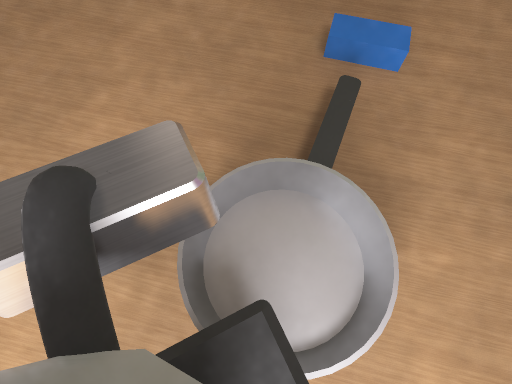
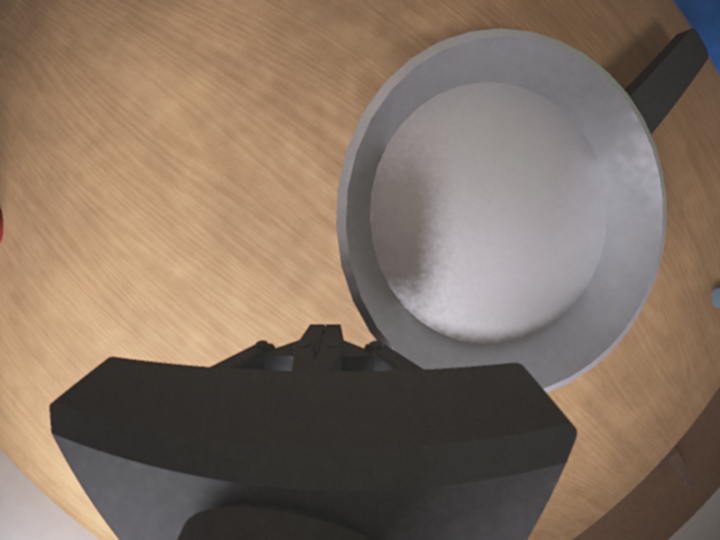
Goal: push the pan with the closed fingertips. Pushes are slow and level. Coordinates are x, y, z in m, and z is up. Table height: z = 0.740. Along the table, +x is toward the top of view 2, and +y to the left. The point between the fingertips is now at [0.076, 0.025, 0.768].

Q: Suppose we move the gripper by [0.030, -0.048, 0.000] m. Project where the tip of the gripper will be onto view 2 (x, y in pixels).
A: [441, 277]

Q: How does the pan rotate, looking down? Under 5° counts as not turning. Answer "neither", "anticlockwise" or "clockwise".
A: neither

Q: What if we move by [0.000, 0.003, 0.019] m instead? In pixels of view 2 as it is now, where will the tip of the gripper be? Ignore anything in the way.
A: [313, 365]
